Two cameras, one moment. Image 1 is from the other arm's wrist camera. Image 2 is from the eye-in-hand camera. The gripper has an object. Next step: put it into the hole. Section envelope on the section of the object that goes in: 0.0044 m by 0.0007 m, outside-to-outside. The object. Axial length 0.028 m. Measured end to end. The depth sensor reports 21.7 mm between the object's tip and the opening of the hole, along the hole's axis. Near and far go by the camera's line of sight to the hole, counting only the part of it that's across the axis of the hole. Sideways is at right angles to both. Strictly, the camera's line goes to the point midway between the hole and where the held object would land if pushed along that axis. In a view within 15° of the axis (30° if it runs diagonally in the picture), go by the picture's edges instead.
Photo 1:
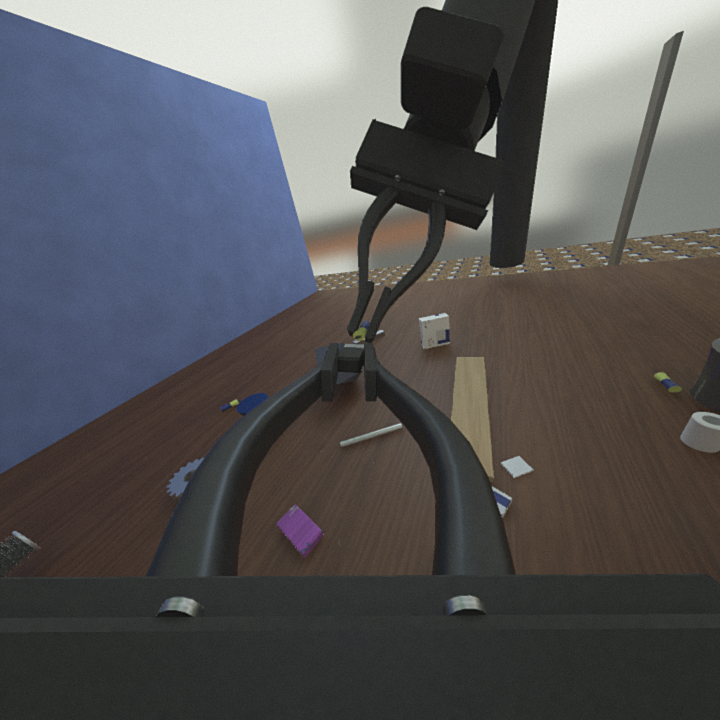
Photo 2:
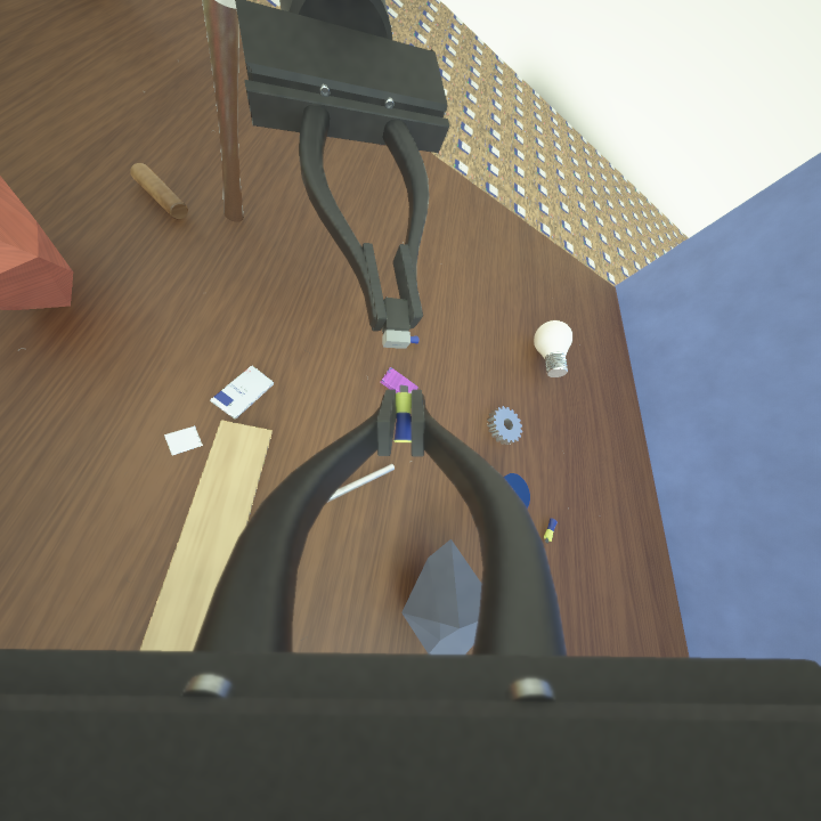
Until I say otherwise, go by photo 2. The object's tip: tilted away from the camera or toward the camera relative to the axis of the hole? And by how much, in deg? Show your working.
If it were straight, the object would be seen about 77° from end-on
It's seen about 71° from end-on
Its rear end leans 77 - 71 = 6° toward the camera, so its tip points away from the camera
Final answer: away, 6°

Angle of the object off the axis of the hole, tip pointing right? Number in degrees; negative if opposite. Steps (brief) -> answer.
Tip at (404, 385)
20 mm back along its center line: (403, 424)
If it were straight, that would be at (406, 425)
The difference has a component of 2.7 px left
At about 2.06 px/mm, that's 2.7 / 2.06 = 1.3 mm
Its rear end leans asin(1.3 / 20) = 4° that way, so its tip points right
Final answer: 4

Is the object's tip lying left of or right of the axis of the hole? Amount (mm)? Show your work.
Tip at (404, 385), hole at (396, 344)
Gap along the axis ≈ 21.7 mm
Pushed straight in, it lands at (401, 343)
Its miss has a component of 5.2 px right
Scale that way ≈ 1.96 px/mm
Offset = 5.2 / 1.96 = 2.7 mm
Final answer: right, 2.7 mm

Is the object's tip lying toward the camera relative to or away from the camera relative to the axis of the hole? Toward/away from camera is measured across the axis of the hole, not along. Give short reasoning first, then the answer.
Photo 2: tip at (404, 385), hole at (396, 344)
Photo 1: tip at (357, 338), hole at (355, 351)
Let g be the gap along the axis, d the offset away from photo 2's camera, and s the offset to the right in photo 2
s ≈ 2.7 mm
In photo 2 it looks 19.9 mm out along the axis: 0.93 g + 0.36 d = 19.9
In photo 1 it looks 8.5 mm out along the axis: 0.36 g - 0.92 d - 0.15 s = 8.5
Solving: g = 21.8 mm, d = -1.1 mm
Final answer: toward

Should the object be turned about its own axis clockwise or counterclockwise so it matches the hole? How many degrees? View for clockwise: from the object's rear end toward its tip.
Hard to tell from this view: probably between 22° clockwise and 13° counterclockwise. I'd look again from closer, or from another side.
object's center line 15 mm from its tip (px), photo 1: (362, 331)
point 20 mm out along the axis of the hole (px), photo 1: (360, 341)
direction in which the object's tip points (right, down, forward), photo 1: [-0.24, 0.42, -0.87]
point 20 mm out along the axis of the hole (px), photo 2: (398, 382)
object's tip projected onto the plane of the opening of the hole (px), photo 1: (351, 348)
